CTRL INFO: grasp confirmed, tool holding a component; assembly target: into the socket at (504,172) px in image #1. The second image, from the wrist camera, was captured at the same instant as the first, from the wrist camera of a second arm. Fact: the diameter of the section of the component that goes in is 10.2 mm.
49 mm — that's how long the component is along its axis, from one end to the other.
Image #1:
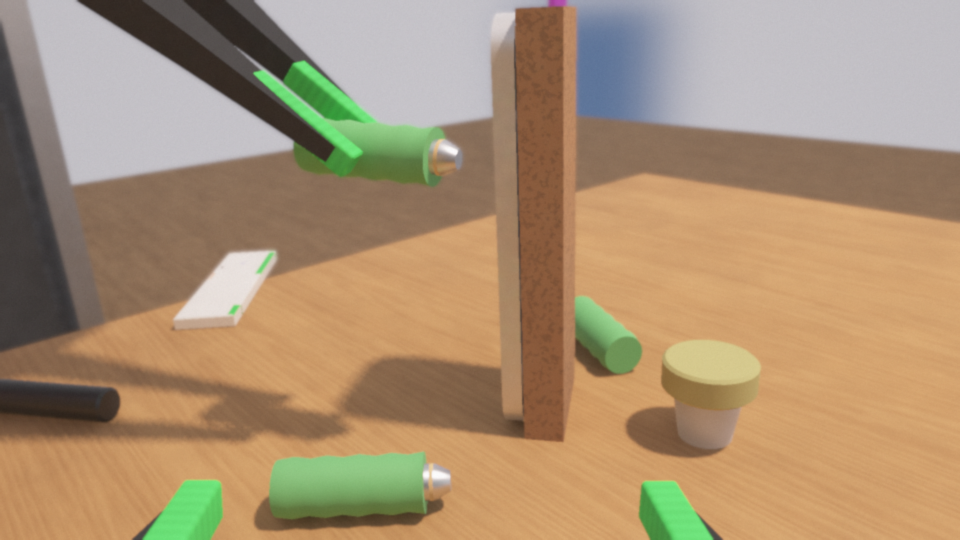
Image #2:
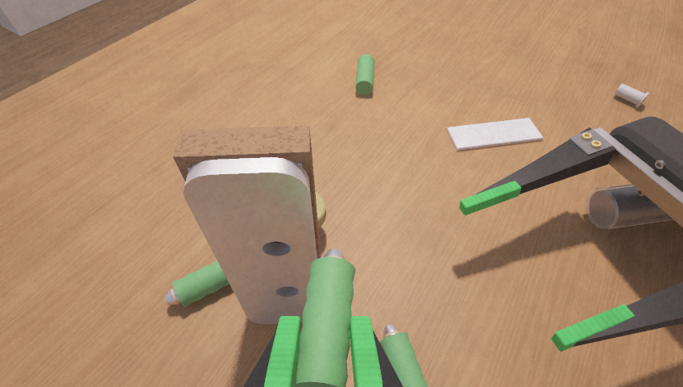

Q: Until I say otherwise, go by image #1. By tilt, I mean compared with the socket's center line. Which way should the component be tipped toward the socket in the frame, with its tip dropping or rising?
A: rising
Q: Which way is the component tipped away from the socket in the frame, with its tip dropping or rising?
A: dropping
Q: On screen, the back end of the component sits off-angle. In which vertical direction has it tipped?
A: Up
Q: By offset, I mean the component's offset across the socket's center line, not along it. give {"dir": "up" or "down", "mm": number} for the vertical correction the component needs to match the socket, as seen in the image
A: {"dir": "down", "mm": 3.9}
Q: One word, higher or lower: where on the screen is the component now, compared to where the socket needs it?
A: higher
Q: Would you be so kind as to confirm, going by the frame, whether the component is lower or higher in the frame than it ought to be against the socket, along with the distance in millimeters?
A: Higher, 3.9 mm
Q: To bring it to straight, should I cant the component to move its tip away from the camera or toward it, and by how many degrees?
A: Tip away from the camera, 7.4°
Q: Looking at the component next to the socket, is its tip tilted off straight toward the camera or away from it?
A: Its tip is tilted off toward the camera.
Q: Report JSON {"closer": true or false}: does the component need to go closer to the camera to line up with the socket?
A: {"closer": false}
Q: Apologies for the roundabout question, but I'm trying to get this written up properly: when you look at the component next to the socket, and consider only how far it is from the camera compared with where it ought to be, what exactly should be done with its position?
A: Move it farther from the camera
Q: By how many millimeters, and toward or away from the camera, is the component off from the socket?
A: 25.2 mm toward the camera.
